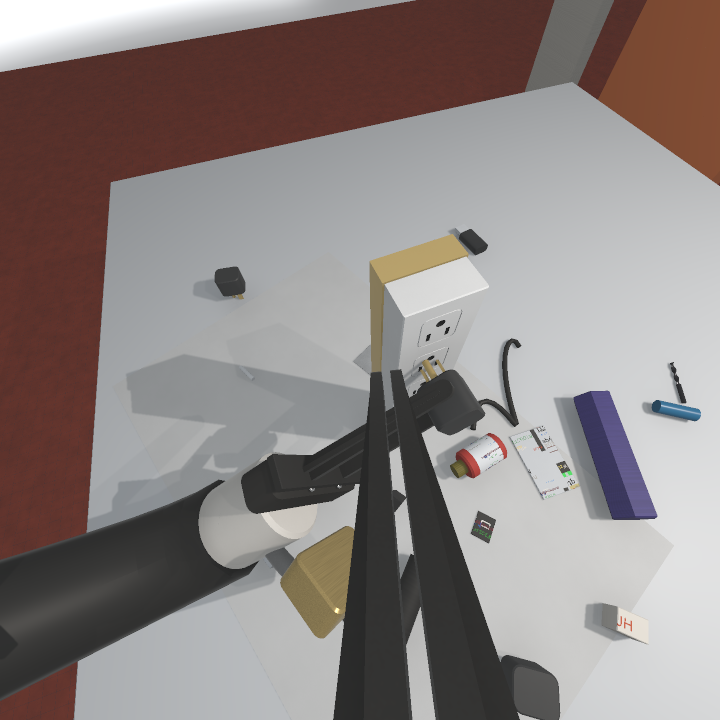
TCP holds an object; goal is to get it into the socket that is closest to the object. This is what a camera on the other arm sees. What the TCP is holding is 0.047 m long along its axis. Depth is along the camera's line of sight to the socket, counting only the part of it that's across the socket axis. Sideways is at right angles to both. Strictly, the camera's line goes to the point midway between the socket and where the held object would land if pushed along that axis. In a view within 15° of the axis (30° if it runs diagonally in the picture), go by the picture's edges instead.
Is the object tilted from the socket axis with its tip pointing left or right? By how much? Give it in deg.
Left, 0.6°
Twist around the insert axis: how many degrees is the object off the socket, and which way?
28.2°, counterclockwise
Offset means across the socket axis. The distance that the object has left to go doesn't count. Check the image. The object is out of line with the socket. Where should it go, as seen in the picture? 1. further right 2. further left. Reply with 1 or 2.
1
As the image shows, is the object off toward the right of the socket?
No
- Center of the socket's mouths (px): (429, 362)
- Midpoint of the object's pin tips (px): (427, 363)
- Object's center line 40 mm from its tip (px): (457, 414)
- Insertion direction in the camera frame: [-0.37, -0.80, 0.47]
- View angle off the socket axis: 67.9°
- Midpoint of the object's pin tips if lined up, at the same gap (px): (429, 363)
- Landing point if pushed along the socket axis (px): (427, 362)
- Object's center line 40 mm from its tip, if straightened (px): (457, 414)
